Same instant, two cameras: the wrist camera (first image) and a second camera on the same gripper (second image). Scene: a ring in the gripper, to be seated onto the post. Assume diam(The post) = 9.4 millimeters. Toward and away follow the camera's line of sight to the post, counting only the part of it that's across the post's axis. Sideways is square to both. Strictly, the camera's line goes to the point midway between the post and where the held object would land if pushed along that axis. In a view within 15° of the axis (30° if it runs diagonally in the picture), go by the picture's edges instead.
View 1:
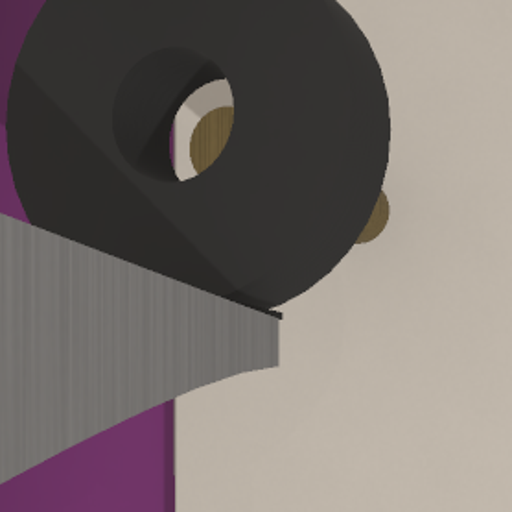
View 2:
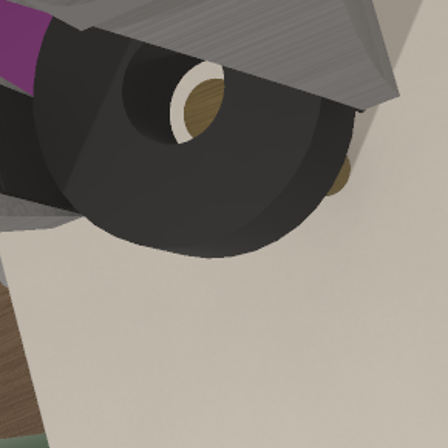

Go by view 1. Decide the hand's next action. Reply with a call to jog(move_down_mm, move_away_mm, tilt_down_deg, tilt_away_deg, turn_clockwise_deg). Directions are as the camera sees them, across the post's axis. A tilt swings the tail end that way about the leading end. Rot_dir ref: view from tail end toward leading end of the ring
jog(0.5, -0.2, 0, 0, 0)
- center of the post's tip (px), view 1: (225, 146)
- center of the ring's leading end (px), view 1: (225, 141)
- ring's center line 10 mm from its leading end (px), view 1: (183, 120)
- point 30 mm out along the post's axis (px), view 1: (79, 75)
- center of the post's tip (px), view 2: (214, 112)
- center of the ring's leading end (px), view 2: (216, 110)
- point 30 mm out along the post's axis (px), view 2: (92, 49)
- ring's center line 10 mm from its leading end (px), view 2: (181, 92)
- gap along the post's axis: 0.2 mm
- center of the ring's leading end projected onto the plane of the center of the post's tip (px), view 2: (217, 111)
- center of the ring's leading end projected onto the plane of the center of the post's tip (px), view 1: (226, 141)
